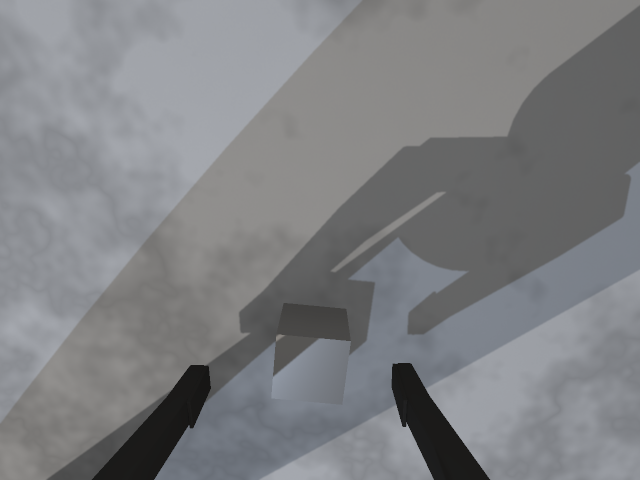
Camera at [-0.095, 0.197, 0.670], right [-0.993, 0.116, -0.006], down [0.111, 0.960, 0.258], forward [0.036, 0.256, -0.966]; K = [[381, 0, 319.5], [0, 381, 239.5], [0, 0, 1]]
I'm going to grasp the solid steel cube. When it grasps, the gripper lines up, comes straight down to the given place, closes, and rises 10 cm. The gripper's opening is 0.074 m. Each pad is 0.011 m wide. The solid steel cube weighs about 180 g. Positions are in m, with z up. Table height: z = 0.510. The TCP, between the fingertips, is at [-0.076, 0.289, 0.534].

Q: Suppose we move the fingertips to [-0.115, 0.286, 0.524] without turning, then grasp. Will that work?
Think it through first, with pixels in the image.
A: Open fingertips: [305, 348] and [479, 346]
Their height above the table: 0.014 m
Way in: a finger hits the solid steel cube at [301, 378].
Answer: No
